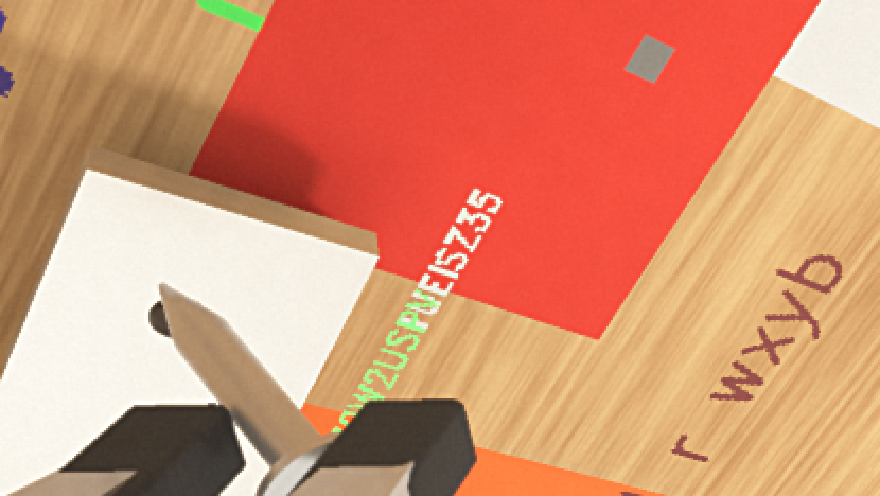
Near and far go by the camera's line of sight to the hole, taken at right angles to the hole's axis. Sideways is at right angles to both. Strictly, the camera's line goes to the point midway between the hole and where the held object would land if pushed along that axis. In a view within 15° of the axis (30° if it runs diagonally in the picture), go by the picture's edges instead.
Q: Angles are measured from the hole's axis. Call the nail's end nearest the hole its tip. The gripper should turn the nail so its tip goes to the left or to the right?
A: So the tip goes to the right.
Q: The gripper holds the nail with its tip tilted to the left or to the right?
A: The tip is tilted to the left.
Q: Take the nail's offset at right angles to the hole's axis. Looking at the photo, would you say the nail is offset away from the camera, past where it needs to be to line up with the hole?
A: No
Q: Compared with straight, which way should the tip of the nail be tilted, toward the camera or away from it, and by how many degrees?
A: Away from the camera, 6°
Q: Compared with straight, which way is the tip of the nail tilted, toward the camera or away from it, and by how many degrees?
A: Toward the camera, 6°
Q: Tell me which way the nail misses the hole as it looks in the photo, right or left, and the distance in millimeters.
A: Left, 2 millimeters
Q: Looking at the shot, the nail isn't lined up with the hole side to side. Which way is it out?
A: Left
